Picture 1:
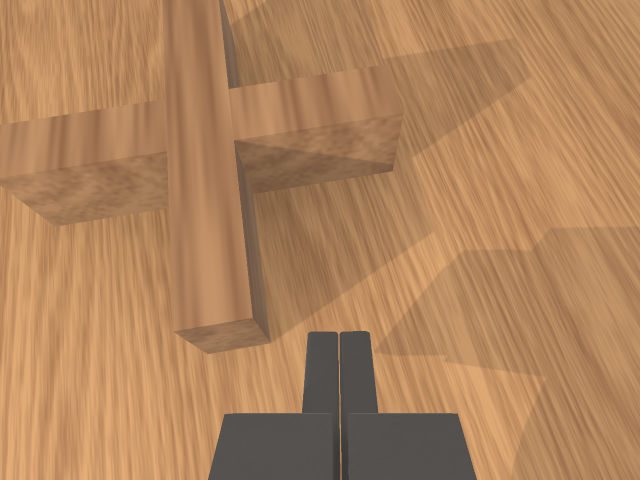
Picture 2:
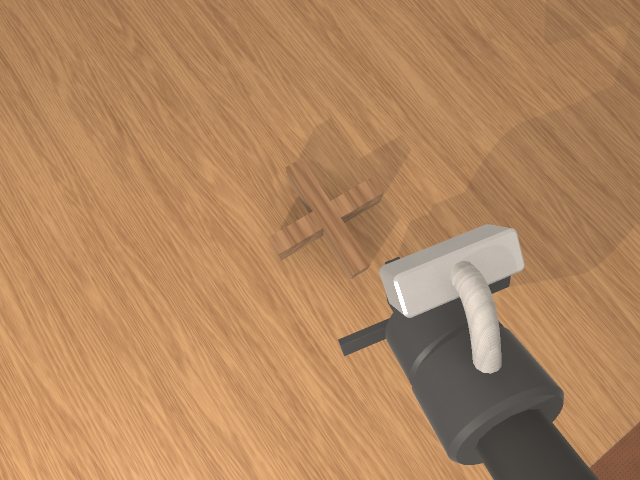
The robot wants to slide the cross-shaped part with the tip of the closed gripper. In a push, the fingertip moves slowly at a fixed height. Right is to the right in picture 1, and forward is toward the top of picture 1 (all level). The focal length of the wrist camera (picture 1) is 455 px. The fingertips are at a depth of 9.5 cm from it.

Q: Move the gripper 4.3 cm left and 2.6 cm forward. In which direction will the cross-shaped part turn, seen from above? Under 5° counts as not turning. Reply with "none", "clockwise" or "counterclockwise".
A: clockwise

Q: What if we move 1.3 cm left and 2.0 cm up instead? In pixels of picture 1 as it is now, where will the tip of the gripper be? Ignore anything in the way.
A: (259, 325)
